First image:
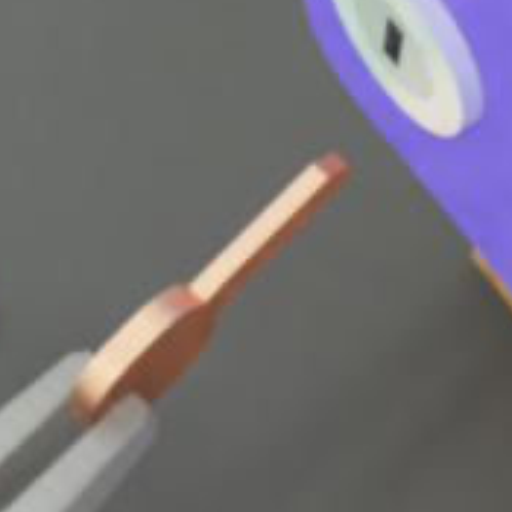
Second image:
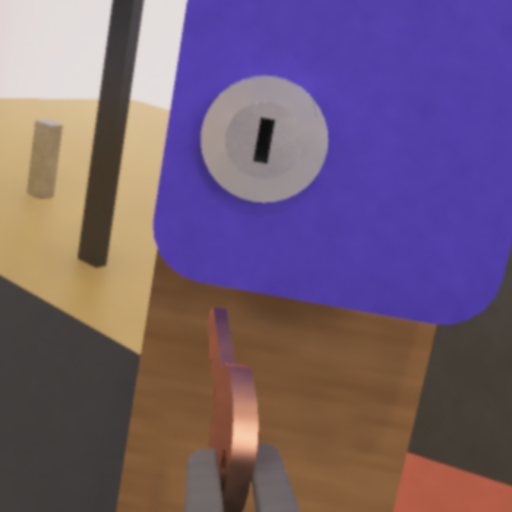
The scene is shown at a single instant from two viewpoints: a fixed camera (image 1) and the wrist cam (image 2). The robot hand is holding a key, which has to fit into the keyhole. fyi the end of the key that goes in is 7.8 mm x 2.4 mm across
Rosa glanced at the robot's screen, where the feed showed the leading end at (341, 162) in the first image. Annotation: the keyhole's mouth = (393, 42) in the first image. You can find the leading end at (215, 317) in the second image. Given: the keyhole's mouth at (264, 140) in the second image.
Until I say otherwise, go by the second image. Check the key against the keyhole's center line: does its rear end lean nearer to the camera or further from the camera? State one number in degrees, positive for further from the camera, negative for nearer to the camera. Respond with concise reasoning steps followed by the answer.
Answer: If it were straight, the key would be seen about 22° from end-on
It's seen about 33° from end-on
Its rear end leans 33 - 22 = 11° further from the camera, so its leading end points nearer to the camera
=> 11

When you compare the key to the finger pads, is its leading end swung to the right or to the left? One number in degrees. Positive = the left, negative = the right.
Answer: 0

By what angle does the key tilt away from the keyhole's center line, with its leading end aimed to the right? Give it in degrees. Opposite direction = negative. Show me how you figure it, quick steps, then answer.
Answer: Leading end at (215, 317)
30 mm back along its center line: (230, 428)
If it were straight, that would be at (201, 395)
The difference has a component of 32.5 px to the right
At about 6.77 px/mm, that's 32.5 / 6.77 = 4.8 mm
Its rear end leans asin(4.8 / 30) = 9° that way, so its leading end points to the left
=> -9

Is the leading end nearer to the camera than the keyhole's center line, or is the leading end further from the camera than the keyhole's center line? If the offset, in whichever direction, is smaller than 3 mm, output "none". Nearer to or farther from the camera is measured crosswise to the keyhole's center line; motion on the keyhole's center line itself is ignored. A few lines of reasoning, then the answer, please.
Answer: The second image: leading end at (215, 317), keyhole at (264, 140)
The first image: leading end at (341, 162), keyhole at (393, 42)
Let g be the gap along the axis, d the offset away from the second image's camera, and s the offset to the right in the second image
s ≈ -4.7 mm
In the second image it looks 32.6 mm out along the axis: 0.17 g + 0.98 d + 0.1 s = 32.6
In the first image it looks 12.2 mm out along the axis: 0.95 g + 0.29 d - 0.12 s = 12.2
Solving: g = 2.1 mm, d = 33.4 mm
=> Further

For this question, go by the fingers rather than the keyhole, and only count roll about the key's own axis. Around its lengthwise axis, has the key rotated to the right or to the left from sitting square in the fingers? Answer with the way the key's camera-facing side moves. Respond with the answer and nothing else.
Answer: Right
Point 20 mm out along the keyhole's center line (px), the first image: (233, 144)
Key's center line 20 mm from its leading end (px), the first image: (216, 287)
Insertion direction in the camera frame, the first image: [0.83, -0.52, 0.21]
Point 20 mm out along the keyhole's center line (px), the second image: (263, 162)
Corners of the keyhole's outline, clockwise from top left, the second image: (260, 117), (275, 119), (267, 164), (252, 161)
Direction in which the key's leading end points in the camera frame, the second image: [-0.07, -0.37, 0.93]
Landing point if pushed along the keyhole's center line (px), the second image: (215, 313)
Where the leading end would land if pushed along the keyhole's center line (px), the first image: (354, 153)
